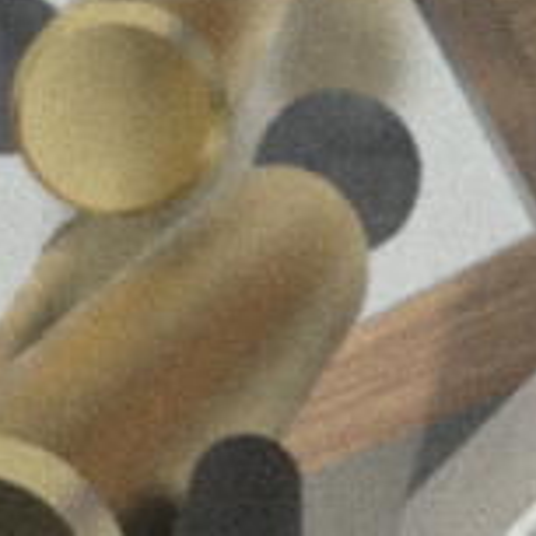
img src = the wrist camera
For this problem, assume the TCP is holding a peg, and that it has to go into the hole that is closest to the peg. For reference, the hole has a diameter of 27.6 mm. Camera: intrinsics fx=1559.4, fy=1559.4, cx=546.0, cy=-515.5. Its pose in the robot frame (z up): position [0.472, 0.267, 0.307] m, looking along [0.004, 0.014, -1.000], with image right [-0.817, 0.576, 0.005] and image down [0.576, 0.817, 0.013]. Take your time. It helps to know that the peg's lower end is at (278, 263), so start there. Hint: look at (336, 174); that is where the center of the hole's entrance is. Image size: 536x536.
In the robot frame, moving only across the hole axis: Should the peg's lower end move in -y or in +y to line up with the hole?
+y
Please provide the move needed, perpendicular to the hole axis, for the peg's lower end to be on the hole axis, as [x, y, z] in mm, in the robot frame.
[-1.9, 4.2, 0.0]
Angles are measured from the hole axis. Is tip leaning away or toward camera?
away
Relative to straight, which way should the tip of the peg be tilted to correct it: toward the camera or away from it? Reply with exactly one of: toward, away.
toward
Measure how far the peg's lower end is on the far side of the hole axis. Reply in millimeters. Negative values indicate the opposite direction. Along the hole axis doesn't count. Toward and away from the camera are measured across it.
-1.1
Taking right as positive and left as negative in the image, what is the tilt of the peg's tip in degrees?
8°
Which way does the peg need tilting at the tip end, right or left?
Left
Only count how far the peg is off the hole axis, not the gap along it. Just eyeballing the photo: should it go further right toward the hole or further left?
It should go further right.
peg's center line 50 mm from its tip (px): (162, 399)
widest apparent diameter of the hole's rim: 170 px
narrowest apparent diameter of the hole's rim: 168 px
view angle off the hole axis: 25°
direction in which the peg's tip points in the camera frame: [0.08, 0.19, 0.98]
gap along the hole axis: 32.7 mm
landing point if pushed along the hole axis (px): (312, 159)
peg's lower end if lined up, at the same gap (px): (306, 280)
